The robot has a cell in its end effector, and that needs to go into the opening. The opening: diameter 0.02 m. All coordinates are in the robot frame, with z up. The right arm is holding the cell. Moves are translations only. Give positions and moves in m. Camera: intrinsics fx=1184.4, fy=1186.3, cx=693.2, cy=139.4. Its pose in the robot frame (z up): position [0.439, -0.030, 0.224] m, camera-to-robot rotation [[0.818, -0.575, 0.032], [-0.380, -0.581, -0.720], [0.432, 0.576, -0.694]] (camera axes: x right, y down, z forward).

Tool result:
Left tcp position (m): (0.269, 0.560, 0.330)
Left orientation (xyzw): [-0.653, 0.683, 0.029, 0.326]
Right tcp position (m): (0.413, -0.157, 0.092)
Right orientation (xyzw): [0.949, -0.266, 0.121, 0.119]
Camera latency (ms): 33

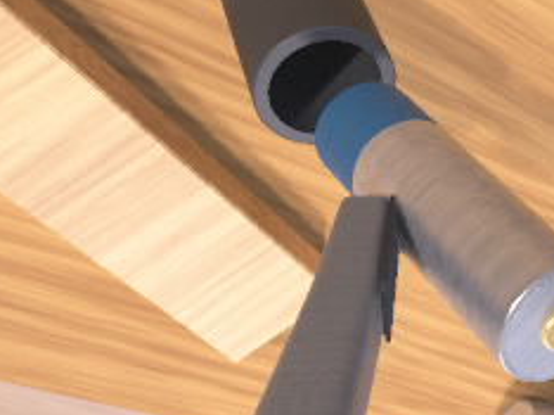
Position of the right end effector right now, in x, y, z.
(0.413, -0.157, 0.092)
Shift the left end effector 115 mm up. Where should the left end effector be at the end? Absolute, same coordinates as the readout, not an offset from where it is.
(0.269, 0.560, 0.445)
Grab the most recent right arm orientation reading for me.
[0.949, -0.266, 0.121, 0.119]
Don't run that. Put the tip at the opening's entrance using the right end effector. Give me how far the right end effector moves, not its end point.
(-0.003, 0.003, -0.012)
